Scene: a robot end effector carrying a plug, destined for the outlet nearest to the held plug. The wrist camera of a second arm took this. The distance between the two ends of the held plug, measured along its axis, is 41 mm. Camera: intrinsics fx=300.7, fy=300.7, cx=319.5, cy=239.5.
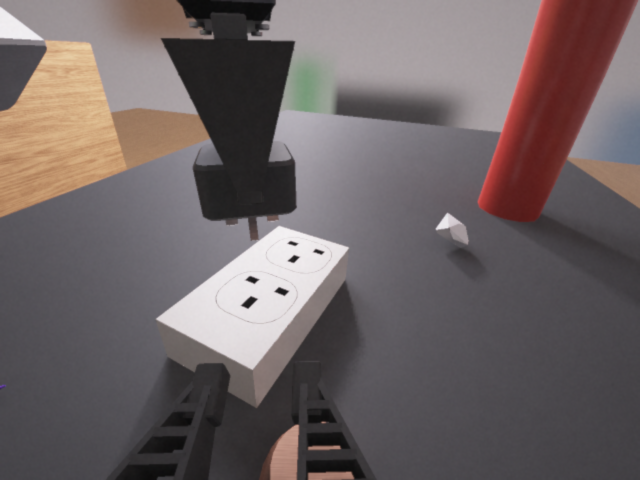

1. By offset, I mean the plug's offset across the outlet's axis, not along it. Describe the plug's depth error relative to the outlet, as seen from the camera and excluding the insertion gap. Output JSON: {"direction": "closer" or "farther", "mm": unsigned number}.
{"direction": "farther", "mm": 2.3}
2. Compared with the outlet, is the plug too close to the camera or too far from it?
Too far
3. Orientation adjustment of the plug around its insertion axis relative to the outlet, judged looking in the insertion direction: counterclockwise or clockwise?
clockwise
